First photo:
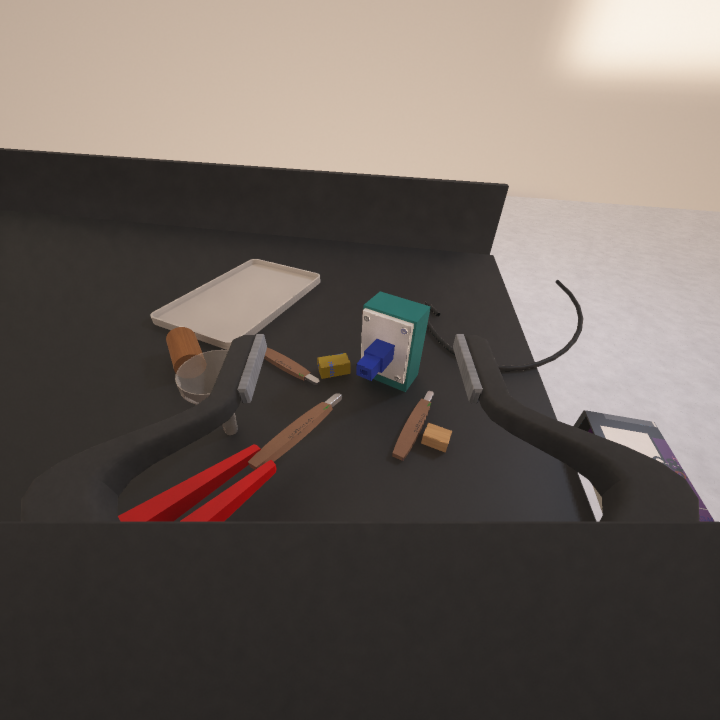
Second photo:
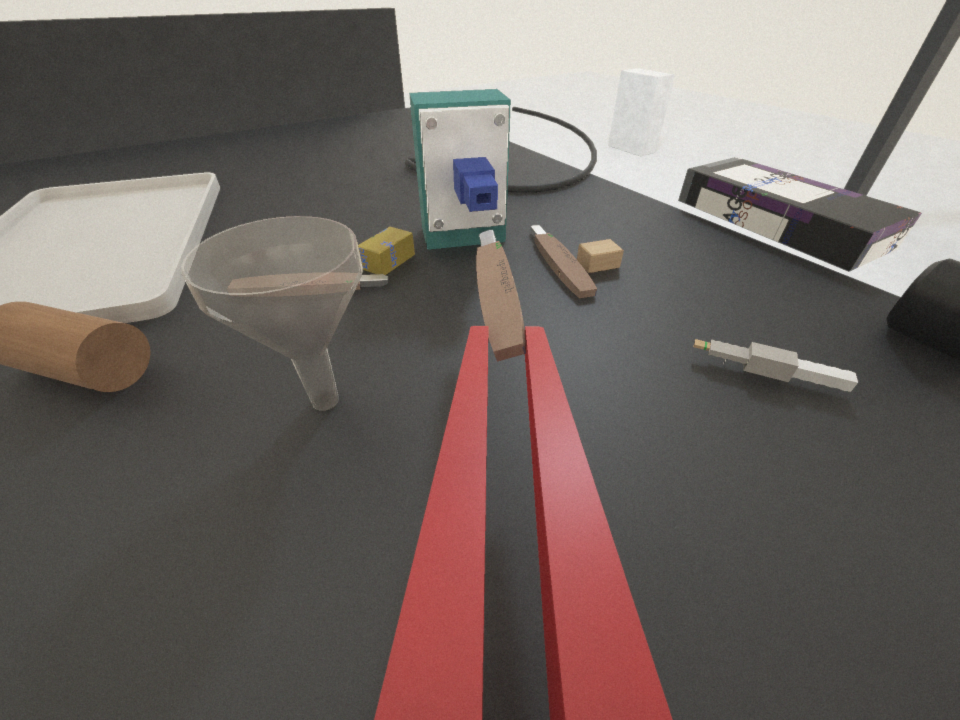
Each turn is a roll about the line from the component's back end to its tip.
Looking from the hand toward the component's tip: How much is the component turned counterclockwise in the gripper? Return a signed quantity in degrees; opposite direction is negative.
17
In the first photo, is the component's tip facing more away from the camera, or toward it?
Away
